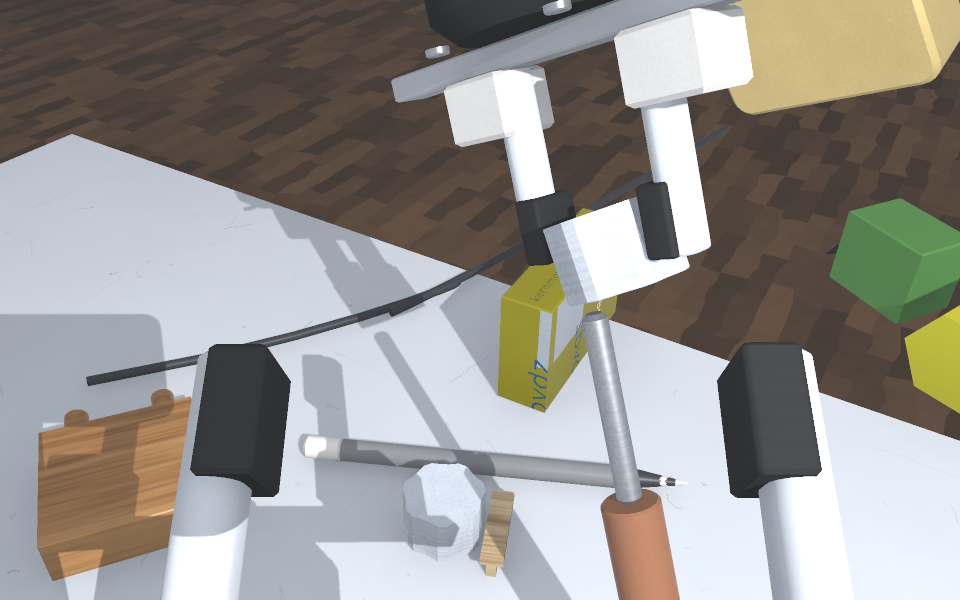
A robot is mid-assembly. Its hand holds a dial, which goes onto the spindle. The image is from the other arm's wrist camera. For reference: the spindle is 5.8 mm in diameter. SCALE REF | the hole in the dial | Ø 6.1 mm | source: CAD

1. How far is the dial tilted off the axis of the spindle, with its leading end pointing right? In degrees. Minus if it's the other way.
8
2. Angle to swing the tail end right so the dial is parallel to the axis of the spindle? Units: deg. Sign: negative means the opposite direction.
8
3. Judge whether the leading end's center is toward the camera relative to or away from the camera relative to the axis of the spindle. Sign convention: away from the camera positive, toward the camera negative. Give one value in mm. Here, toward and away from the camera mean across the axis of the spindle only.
1.4
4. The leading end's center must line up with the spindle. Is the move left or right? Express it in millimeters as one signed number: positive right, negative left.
-8.4
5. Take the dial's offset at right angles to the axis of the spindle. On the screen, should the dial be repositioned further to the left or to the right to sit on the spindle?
It should be repositioned further to the left.
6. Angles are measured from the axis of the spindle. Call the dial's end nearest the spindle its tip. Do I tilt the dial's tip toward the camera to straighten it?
No.
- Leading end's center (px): [628, 286]
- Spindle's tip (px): [593, 313]
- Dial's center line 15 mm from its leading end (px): [606, 219]
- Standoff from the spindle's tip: 4.2 mm
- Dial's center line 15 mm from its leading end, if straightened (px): [616, 217]
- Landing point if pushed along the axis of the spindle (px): [632, 304]
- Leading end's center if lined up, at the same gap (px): [590, 294]
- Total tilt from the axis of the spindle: 10 degrees
